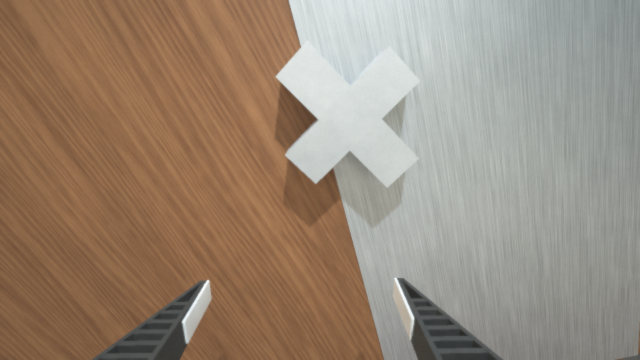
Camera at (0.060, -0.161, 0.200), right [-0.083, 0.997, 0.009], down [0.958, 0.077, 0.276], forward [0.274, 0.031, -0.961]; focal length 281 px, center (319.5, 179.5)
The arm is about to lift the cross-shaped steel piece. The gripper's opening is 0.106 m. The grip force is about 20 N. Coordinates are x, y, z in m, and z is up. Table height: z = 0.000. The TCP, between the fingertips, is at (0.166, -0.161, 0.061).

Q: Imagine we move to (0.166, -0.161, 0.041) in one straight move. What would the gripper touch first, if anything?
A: Nothing

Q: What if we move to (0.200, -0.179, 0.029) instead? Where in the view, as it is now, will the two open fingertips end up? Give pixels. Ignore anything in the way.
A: (202, 299) and (349, 297)

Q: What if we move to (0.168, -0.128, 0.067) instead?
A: (265, 303) and (452, 300)
